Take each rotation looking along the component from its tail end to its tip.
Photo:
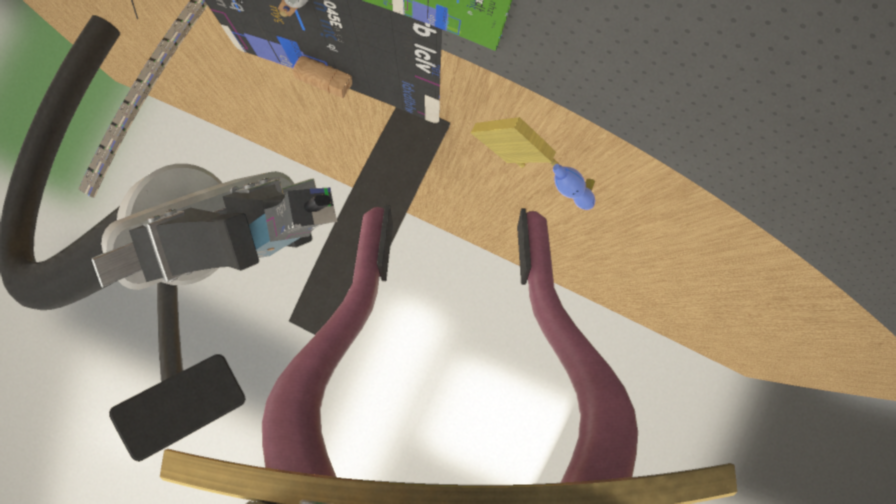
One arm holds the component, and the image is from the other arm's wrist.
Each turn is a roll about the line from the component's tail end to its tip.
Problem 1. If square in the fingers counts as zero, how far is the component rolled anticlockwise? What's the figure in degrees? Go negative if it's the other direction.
12
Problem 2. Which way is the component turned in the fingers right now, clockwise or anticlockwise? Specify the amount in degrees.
12° anticlockwise
